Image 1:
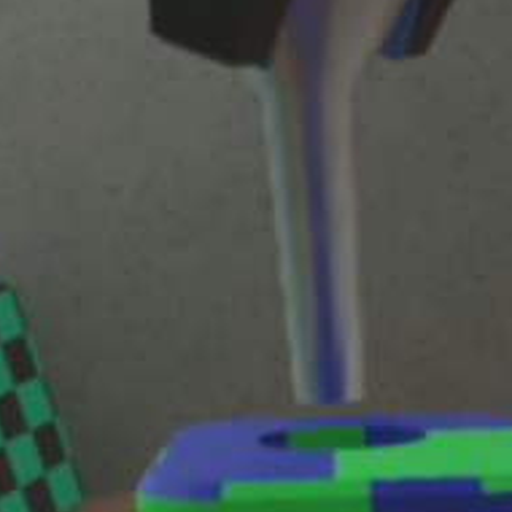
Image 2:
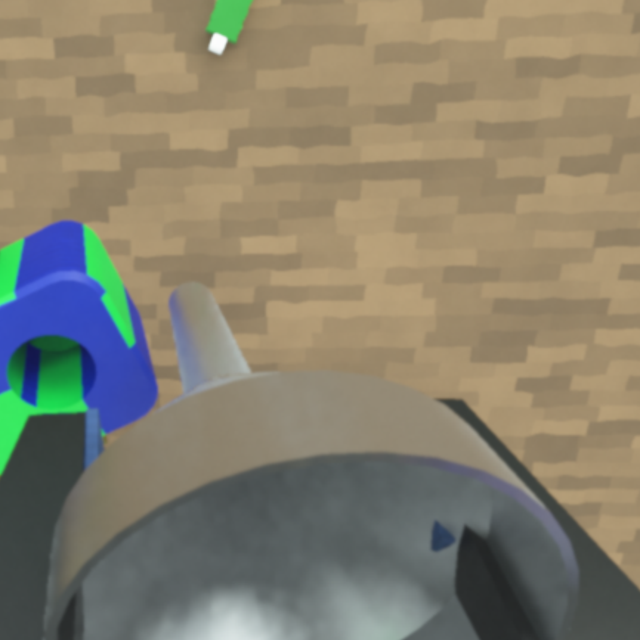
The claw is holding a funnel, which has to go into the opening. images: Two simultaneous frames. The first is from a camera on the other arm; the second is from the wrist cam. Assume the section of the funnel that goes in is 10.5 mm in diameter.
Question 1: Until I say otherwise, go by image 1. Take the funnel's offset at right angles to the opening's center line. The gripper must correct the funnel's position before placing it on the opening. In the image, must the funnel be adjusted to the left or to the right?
To the right
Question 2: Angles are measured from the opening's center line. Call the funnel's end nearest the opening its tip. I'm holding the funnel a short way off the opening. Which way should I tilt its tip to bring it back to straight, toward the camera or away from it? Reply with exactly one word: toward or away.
toward
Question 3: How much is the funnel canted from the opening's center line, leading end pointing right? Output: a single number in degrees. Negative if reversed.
+2
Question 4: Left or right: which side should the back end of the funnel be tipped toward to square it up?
Right
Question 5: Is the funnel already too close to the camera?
No
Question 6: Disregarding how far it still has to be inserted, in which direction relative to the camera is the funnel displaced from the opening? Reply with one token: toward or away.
away
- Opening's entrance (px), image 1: x=342, y=437
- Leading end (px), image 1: x=331, y=397
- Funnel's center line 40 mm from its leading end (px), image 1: x=305, y=38
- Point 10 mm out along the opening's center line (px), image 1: x=339, y=334
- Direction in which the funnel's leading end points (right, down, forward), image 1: [0.06, 0.96, 0.26]
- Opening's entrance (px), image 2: x=52, y=373
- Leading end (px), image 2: x=190, y=302
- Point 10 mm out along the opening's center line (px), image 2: x=50, y=403
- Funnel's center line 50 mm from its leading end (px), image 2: x=252, y=490
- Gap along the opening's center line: 0.4 mm
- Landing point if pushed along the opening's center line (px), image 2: x=190, y=301
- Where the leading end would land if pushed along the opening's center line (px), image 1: x=331, y=400
